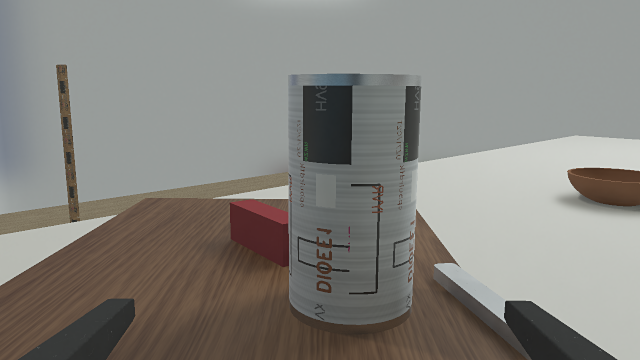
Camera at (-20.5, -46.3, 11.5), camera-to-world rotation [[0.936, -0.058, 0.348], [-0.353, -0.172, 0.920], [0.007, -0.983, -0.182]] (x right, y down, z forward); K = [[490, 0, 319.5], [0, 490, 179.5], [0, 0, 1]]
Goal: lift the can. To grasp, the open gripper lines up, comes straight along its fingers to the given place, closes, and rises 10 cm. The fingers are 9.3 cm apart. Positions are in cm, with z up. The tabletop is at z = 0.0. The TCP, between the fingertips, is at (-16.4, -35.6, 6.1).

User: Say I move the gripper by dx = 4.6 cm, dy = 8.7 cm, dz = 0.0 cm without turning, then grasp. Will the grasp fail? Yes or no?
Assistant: Yes

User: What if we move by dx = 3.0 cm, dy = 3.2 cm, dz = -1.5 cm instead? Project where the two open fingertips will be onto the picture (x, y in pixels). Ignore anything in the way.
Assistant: (230, 297) and (504, 299)

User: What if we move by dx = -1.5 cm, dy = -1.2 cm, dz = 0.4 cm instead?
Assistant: (61, 322) and (491, 324)

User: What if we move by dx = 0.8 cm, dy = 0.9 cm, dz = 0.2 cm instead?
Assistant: (166, 281) and (506, 283)
